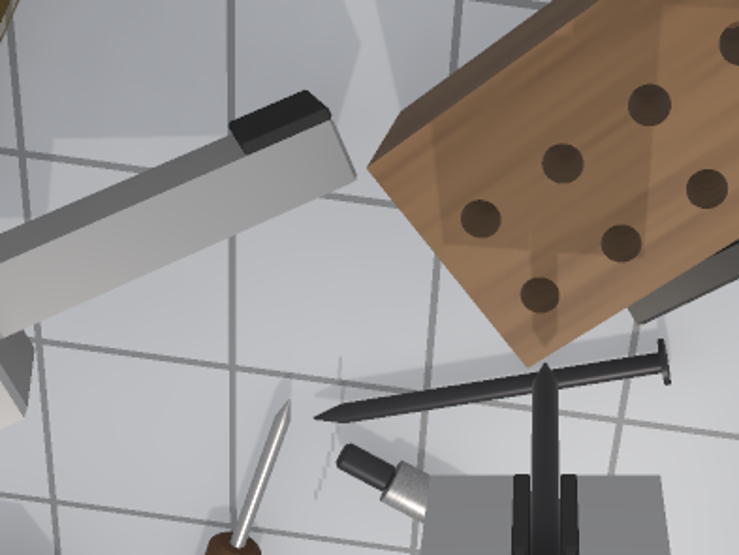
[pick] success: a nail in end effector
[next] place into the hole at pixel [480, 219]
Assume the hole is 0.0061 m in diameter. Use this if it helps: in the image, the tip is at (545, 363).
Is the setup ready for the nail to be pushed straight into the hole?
Not yet. Swing the nail's rear end 5° to the left and 3° nearer to the camera, pivoting on its tip. Shift the nail 14 mm to the left and 20 mm nearer to the camera. Then slide it straight in.

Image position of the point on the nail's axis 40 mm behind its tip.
(545, 530)

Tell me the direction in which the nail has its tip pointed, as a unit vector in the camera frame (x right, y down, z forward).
[0.00, -0.54, 0.84]

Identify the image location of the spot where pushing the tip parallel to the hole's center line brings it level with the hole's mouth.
(546, 355)
